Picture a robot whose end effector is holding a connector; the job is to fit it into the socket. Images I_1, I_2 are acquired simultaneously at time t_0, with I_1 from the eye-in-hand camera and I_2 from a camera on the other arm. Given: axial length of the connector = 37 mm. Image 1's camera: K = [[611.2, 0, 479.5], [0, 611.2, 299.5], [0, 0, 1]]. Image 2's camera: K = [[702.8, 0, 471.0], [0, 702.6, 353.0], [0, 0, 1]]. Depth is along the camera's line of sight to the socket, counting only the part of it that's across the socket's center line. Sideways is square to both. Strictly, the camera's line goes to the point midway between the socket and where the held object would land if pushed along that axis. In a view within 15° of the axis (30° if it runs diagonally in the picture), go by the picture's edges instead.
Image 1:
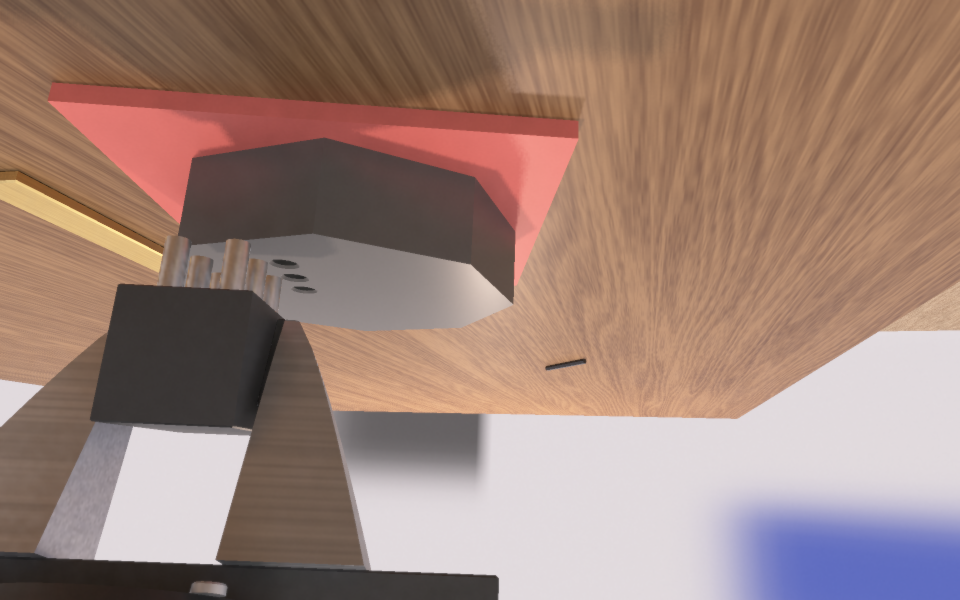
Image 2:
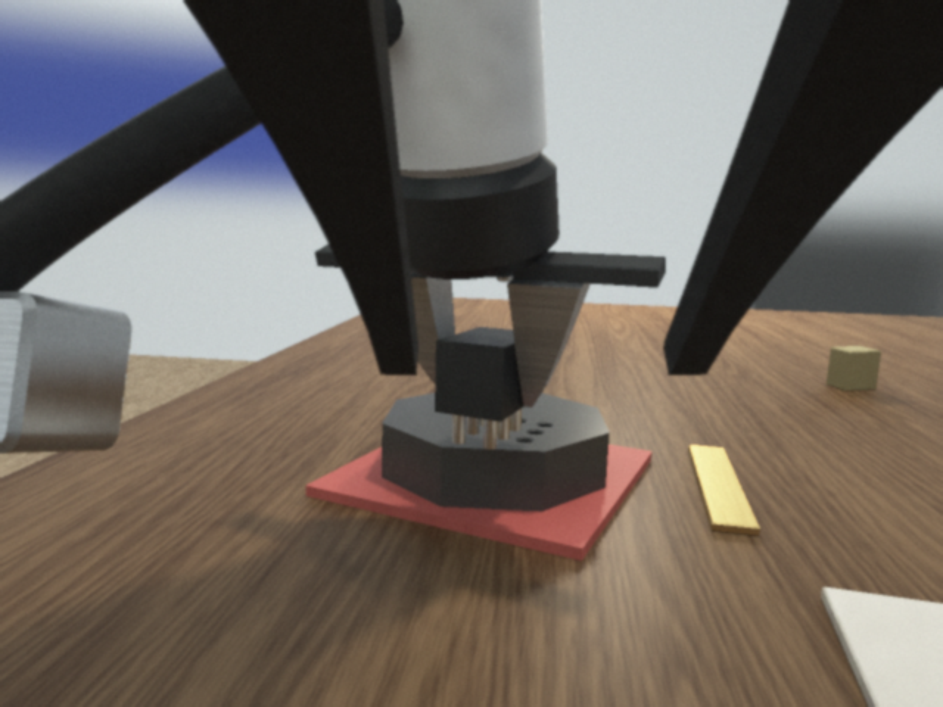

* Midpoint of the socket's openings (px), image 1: [273, 276]
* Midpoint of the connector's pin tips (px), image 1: [229, 260]
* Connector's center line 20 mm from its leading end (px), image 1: [215, 349]
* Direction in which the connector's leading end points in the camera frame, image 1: [0.04, -0.96, 0.27]
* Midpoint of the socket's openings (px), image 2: [521, 429]
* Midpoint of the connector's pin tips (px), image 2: [487, 435]
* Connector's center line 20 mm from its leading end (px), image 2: [489, 382]
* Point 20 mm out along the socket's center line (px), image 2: [523, 382]
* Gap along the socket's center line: 7 mm
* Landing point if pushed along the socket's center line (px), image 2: [487, 453]
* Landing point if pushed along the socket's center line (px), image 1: [234, 231]

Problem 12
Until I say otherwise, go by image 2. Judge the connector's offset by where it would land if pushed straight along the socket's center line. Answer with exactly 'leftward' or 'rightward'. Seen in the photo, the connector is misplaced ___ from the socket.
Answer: leftward

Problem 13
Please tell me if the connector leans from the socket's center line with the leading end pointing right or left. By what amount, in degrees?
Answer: 0°

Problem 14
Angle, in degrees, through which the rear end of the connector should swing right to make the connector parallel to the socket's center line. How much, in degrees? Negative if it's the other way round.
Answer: 0

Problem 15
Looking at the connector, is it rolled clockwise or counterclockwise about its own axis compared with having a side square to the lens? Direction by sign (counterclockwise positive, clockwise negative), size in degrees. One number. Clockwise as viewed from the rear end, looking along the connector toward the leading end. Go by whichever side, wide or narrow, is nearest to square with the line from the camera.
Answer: -23

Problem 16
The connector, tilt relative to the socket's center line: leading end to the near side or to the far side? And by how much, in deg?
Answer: 0°

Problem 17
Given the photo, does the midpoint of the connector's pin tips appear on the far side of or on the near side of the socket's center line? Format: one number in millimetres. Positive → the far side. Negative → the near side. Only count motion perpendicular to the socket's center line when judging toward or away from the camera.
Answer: -31

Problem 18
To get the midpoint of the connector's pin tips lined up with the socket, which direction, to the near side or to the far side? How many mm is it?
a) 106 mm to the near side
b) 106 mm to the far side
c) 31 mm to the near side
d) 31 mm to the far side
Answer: d

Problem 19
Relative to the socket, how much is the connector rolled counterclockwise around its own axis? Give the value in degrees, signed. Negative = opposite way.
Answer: 1

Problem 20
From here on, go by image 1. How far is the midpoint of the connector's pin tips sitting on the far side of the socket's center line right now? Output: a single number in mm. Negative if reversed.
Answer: -32

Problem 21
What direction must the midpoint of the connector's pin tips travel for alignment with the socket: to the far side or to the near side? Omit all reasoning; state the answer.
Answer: Far side
